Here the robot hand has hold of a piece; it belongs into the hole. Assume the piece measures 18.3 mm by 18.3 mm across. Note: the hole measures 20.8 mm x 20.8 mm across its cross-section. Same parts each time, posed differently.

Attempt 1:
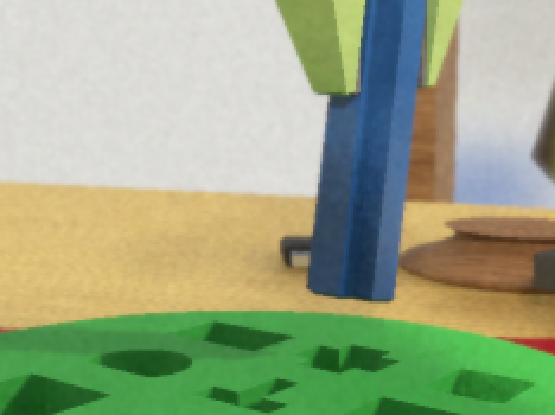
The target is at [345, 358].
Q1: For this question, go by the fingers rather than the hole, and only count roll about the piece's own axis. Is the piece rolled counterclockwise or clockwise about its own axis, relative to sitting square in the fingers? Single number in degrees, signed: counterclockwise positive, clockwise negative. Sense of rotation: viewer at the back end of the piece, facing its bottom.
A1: 0
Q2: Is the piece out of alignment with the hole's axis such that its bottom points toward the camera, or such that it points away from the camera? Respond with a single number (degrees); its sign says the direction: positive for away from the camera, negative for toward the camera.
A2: -8
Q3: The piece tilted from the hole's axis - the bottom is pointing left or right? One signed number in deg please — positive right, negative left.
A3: -5
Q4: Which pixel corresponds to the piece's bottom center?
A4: [349, 297]
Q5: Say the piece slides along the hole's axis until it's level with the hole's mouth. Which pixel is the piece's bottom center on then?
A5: [348, 352]

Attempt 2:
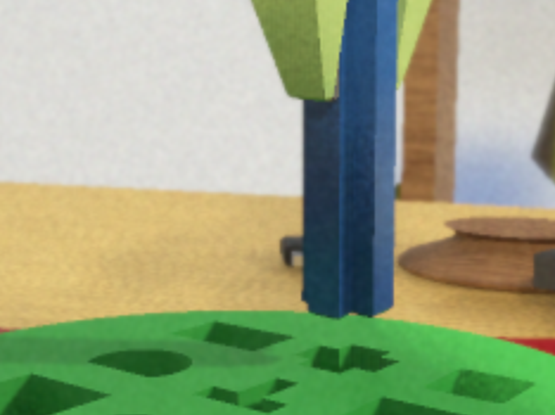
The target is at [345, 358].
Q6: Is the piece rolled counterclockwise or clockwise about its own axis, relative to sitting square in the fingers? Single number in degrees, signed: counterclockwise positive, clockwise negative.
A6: 0
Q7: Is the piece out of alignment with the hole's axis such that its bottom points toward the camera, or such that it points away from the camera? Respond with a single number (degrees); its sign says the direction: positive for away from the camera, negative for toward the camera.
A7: 5
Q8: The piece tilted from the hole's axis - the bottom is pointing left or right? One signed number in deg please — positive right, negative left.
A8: 1
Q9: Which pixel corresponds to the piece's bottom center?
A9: [347, 307]
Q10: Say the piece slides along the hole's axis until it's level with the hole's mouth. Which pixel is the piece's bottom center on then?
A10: [346, 357]

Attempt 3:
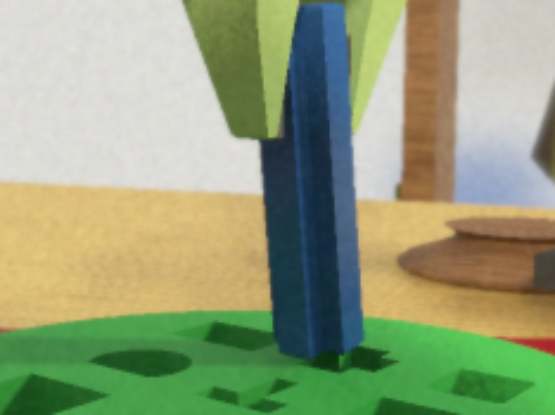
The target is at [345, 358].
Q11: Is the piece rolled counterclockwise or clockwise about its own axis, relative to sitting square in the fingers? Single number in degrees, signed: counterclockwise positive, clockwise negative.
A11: 0
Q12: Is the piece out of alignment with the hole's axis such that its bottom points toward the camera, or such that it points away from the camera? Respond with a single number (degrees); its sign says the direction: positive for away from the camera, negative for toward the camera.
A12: 8
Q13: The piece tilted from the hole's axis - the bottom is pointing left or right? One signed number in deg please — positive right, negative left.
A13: 5
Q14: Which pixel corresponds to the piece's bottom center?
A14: [318, 343]
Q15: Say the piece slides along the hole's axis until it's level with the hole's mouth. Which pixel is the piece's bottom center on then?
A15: [318, 354]

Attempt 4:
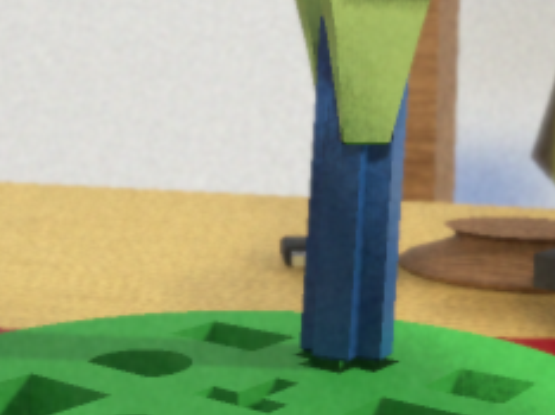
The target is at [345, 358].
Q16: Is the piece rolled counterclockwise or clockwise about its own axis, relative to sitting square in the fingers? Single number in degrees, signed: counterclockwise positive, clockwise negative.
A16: -31
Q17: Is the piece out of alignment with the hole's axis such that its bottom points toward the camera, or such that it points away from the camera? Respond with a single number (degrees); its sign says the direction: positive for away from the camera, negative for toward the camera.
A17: -5
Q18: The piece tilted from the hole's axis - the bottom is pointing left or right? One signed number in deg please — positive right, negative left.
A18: -2
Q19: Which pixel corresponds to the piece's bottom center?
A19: [345, 354]
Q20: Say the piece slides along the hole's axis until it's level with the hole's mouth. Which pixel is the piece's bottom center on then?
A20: [345, 358]

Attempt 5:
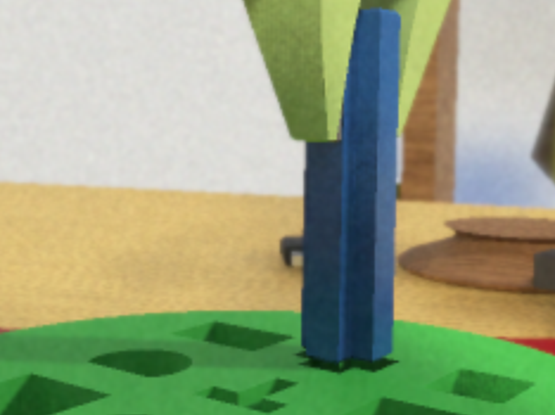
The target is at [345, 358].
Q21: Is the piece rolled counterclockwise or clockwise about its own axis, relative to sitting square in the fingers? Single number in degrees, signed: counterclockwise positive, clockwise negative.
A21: 0
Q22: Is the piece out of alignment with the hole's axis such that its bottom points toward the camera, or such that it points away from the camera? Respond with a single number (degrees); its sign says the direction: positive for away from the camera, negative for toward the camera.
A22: 0
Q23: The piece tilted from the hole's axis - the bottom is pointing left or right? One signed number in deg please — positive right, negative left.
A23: 0
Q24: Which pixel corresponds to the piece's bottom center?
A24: [346, 352]
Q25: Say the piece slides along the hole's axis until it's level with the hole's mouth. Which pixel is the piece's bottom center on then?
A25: [345, 358]

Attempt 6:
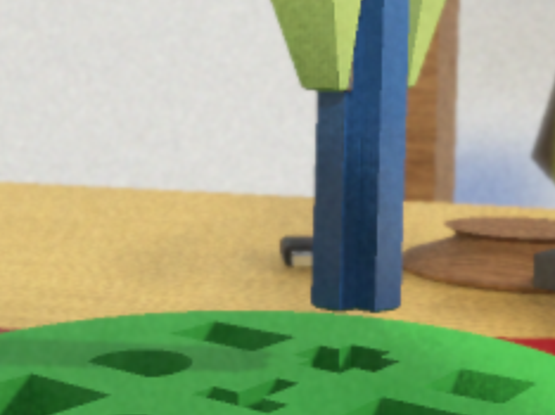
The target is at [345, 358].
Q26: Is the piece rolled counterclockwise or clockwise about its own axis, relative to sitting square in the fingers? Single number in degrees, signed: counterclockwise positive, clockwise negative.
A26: -10
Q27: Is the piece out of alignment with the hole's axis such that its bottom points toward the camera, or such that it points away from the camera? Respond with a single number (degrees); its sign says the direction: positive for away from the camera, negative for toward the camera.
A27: -3
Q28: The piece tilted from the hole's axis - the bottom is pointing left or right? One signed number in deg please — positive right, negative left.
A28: 0
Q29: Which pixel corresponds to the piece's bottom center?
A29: [354, 306]
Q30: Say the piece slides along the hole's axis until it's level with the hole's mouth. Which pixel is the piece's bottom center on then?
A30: [353, 363]

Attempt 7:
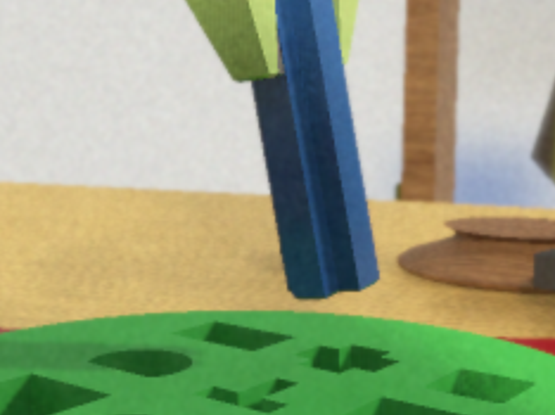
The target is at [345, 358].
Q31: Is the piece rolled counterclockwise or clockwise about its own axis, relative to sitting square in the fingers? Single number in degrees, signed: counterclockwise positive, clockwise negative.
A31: 0
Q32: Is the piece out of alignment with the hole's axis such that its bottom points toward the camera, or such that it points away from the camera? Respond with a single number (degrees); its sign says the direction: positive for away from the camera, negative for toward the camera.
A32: 1
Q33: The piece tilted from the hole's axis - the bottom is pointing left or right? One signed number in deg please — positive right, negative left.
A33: 11
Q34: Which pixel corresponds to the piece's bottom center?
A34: [334, 288]
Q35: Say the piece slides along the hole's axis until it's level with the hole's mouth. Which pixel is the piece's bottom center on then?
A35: [332, 363]

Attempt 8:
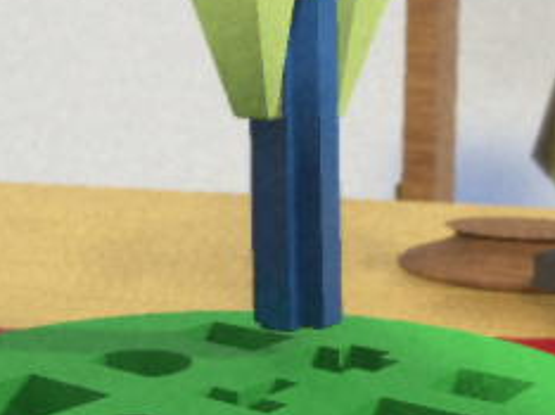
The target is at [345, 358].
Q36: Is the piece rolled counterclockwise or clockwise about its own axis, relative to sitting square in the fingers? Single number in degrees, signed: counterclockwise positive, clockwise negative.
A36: 4
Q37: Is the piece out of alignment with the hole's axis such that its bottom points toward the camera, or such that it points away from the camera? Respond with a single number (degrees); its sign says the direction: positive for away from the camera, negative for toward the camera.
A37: -2
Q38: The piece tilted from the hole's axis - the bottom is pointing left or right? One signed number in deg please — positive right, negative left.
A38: 2
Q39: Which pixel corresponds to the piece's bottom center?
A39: [297, 324]
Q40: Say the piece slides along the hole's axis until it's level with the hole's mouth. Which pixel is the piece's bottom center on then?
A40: [297, 348]
